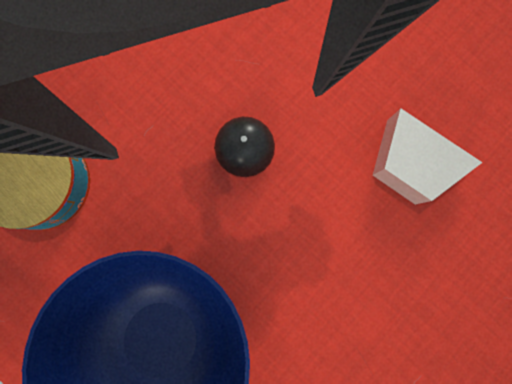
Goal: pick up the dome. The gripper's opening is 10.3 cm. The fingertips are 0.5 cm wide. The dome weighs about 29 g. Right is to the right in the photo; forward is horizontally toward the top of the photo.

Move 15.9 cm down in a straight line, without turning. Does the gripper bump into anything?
Yes.
